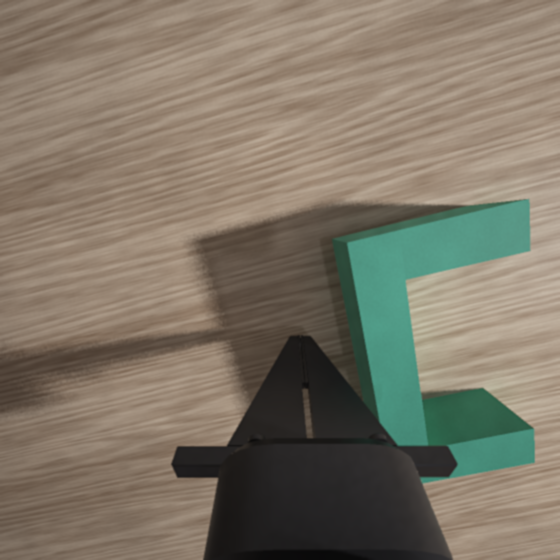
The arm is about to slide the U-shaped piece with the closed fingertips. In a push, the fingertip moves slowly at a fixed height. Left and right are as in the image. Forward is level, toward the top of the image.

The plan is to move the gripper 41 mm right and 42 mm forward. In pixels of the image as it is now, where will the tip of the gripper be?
(385, 259)

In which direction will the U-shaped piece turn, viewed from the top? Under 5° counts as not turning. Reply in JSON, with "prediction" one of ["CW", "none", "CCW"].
{"prediction": "CW"}
